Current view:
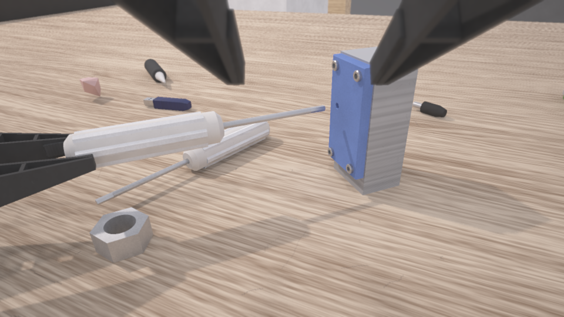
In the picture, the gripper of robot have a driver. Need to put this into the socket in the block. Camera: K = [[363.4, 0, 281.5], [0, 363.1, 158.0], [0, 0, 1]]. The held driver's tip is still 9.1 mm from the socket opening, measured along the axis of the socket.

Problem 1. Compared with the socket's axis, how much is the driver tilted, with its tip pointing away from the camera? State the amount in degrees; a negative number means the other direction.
0
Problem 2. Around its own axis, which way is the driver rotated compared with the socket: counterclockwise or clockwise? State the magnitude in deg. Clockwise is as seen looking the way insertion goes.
Hard to tell from this view: probably between 15° clockwise and 61° counterclockwise. I'd look again from closer, or from another side.
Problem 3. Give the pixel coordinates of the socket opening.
[337, 105]
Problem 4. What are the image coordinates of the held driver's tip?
[324, 107]
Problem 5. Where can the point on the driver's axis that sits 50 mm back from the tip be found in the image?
[248, 121]
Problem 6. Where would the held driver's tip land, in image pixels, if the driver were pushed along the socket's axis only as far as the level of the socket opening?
[337, 105]
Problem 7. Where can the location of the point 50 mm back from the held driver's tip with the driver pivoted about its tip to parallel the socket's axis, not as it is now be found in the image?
[248, 121]
